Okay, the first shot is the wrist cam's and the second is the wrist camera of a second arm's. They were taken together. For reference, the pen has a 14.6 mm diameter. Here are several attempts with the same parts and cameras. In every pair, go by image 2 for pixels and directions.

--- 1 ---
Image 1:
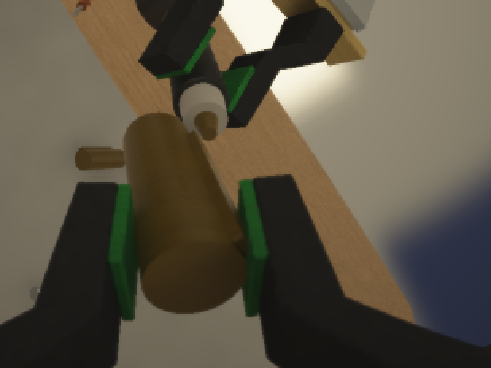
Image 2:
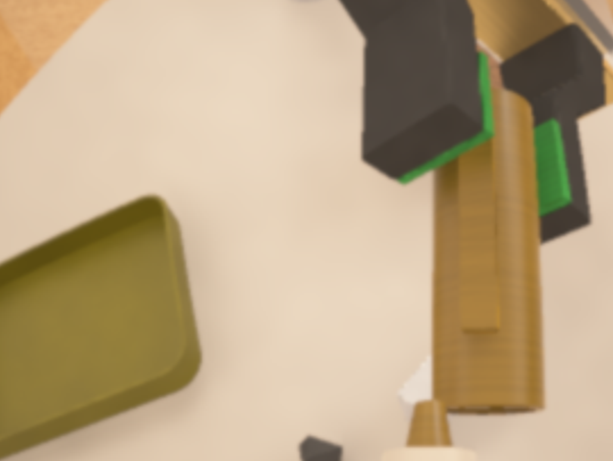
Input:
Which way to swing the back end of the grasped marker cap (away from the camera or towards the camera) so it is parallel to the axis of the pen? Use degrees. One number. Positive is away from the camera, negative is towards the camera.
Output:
8

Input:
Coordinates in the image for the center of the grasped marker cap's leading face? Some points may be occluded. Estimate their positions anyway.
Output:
[488, 411]

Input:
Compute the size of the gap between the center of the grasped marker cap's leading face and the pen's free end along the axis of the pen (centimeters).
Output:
0.14 cm

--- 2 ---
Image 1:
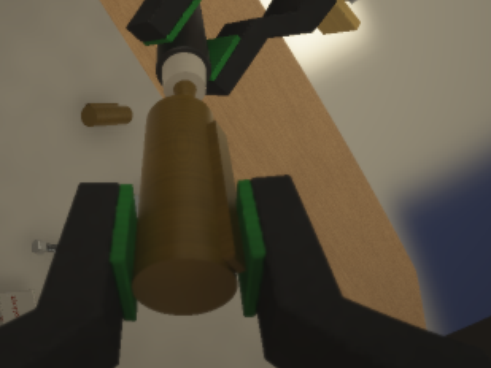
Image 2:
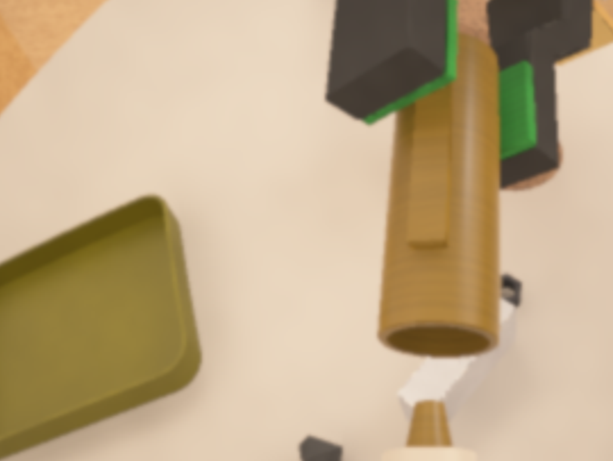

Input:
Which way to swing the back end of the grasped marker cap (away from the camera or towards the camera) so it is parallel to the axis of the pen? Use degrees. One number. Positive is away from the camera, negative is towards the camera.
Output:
2

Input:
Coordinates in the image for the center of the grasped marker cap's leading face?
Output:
[438, 342]

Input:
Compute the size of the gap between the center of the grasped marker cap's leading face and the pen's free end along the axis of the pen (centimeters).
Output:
0.98 cm

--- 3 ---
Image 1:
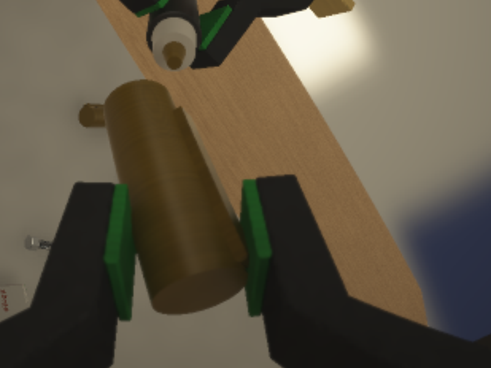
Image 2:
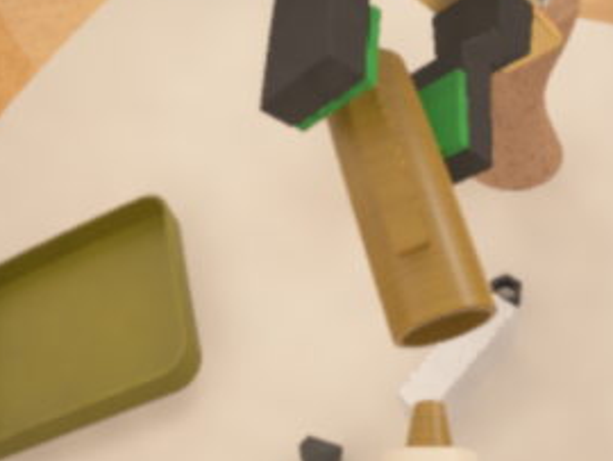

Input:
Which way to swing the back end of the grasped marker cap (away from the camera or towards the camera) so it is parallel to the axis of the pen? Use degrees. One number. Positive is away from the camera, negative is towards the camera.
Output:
5

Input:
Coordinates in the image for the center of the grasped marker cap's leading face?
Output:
[446, 328]

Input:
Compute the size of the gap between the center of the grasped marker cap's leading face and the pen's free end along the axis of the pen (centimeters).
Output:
1.55 cm
